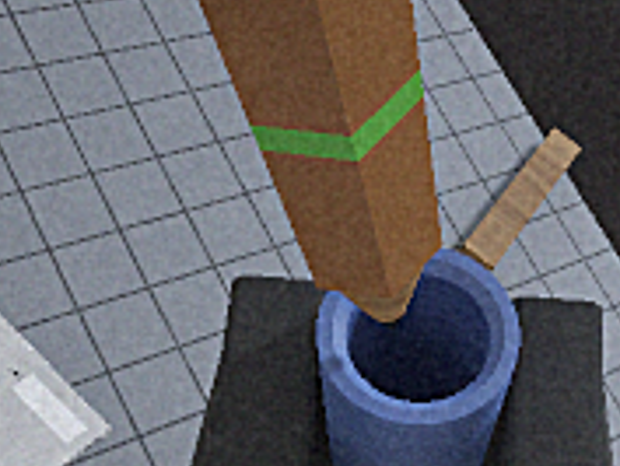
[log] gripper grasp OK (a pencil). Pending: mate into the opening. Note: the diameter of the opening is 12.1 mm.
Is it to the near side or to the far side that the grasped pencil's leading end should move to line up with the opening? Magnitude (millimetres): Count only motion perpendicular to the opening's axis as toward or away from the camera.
far side, 0.6 mm
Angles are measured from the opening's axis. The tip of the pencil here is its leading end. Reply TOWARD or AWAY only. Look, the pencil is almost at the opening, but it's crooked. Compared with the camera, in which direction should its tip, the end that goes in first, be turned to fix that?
TOWARD
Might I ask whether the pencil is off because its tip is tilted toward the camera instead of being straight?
No
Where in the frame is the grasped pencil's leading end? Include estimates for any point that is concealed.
[392, 323]
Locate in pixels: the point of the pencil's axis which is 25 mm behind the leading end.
[338, 123]
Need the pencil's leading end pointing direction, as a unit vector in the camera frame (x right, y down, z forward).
[0.05, 0.39, 0.92]
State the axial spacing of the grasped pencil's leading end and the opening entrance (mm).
1.9 mm
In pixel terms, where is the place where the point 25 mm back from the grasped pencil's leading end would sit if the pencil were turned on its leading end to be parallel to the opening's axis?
[401, 107]
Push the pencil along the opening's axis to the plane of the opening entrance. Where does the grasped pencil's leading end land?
[391, 334]
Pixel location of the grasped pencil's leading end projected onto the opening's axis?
[420, 319]
